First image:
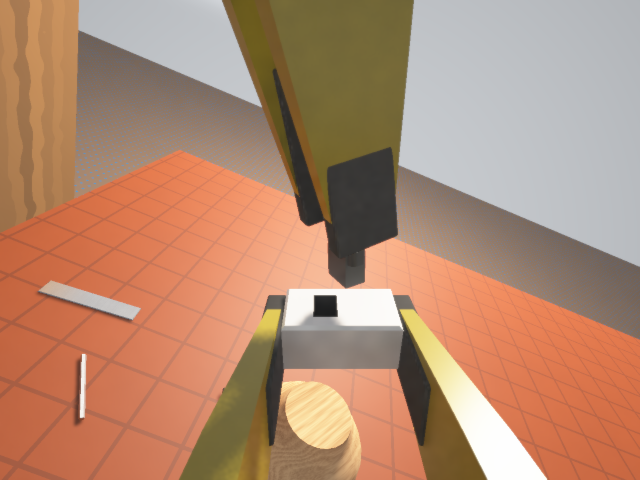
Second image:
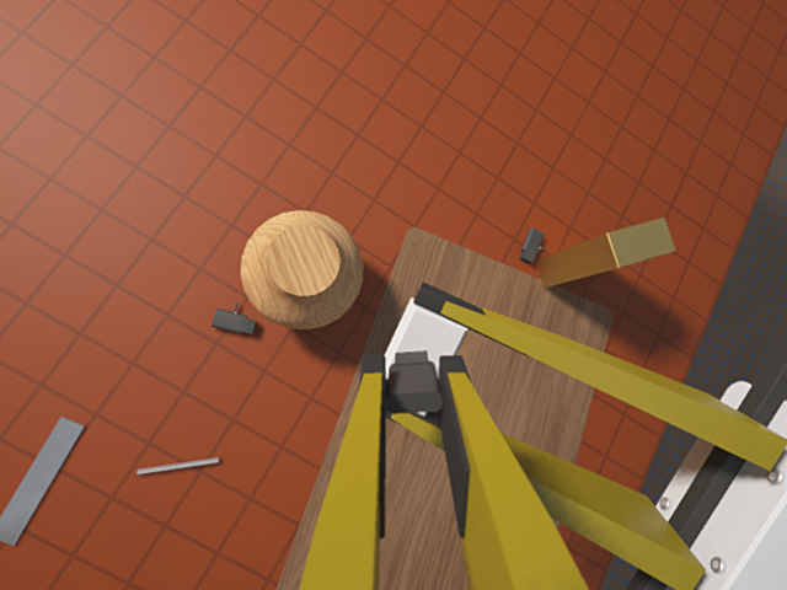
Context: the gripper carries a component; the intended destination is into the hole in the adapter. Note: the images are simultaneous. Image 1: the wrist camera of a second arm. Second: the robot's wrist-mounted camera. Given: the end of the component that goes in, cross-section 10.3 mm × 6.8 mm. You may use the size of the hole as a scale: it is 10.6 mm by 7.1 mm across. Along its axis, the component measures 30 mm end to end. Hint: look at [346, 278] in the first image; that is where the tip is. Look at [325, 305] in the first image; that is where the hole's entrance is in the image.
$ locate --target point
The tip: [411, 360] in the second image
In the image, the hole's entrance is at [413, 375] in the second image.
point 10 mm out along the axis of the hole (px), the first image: [325, 278]
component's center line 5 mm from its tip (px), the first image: [346, 264]
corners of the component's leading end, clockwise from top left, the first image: [329, 274], [346, 268], [363, 282], [345, 289]
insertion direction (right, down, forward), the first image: [0.00, 0.89, 0.45]
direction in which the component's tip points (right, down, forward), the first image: [0.04, 0.90, 0.44]
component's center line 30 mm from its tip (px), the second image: [414, 402]
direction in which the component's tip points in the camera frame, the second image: [0.02, -0.20, 0.98]
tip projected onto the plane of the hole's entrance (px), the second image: [410, 354]
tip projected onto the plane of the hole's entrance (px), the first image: [345, 297]
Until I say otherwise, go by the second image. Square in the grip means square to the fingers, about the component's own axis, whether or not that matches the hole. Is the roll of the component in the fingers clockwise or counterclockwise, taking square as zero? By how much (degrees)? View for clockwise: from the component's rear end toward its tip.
counterclockwise, 4 deg
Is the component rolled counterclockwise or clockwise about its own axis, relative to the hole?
counterclockwise
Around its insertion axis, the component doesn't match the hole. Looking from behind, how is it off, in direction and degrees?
Counter-clockwise by 28°
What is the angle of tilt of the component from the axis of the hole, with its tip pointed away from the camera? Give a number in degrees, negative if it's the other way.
-1
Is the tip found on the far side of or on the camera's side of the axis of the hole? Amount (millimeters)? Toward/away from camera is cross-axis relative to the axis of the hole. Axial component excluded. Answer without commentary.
camera's side, 8 mm
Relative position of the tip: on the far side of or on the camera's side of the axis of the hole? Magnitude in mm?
camera's side, 8 mm
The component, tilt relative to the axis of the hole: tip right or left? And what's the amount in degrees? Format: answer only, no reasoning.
right, 2 deg
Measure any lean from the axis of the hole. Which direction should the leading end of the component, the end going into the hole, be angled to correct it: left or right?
left
